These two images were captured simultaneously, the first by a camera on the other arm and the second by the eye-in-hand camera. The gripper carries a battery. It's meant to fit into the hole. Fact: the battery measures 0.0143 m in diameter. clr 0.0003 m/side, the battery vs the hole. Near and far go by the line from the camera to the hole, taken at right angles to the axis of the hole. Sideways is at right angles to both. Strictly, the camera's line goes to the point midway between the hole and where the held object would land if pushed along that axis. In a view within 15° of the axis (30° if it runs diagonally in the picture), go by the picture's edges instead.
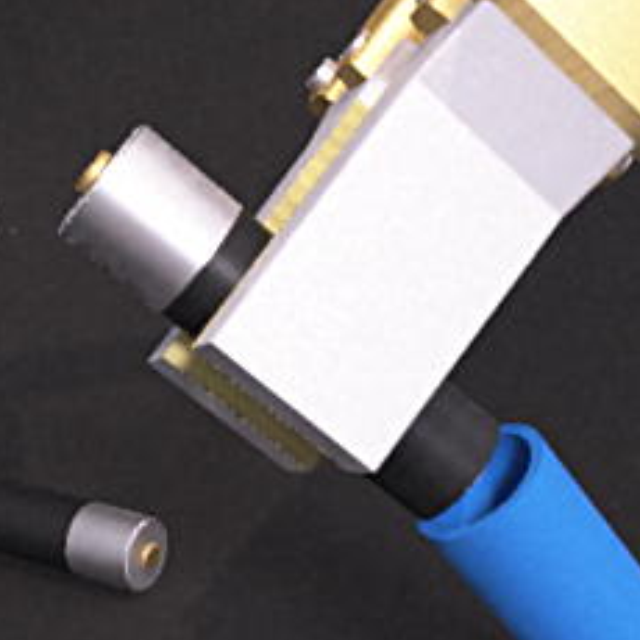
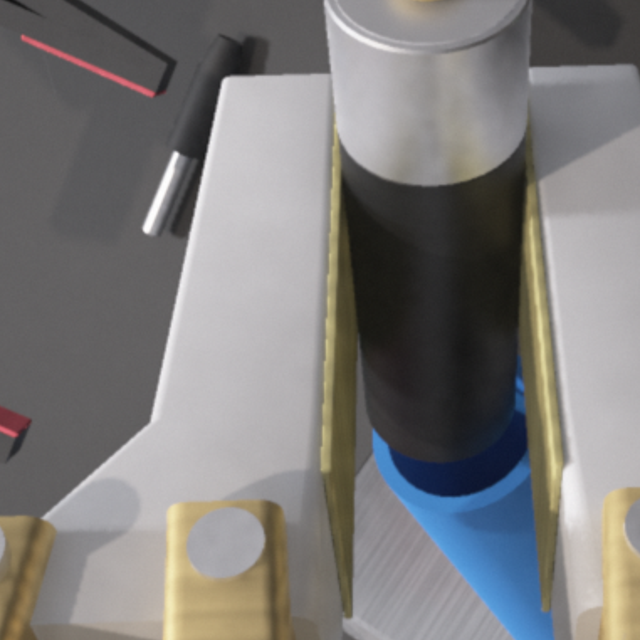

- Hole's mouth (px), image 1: (477, 480)
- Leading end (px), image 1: (460, 473)
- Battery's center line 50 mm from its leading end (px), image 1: (99, 176)
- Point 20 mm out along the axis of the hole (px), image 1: (378, 359)
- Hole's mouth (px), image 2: (460, 424)
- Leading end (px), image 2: (440, 399)
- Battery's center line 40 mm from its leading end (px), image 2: (430, 89)
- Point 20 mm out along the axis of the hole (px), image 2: (392, 322)
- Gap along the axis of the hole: 3.0 mm
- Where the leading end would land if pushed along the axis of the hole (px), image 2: (449, 413)
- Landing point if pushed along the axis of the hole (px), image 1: (475, 490)

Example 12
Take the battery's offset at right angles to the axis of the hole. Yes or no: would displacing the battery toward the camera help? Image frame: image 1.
No

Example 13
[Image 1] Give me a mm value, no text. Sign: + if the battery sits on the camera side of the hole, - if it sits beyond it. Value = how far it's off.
1.4

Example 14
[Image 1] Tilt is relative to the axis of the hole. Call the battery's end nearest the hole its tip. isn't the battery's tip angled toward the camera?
yes

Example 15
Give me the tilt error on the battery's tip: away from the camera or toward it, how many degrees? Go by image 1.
Toward the camera, 13.9°

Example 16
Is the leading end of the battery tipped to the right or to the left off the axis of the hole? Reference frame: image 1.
Right

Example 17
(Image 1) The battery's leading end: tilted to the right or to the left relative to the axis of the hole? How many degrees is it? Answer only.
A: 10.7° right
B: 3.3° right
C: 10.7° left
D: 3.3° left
A

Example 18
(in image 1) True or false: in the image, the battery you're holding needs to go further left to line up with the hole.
False

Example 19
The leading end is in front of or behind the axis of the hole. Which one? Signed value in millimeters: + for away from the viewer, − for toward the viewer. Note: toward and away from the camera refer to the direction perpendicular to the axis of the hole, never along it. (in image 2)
1.6
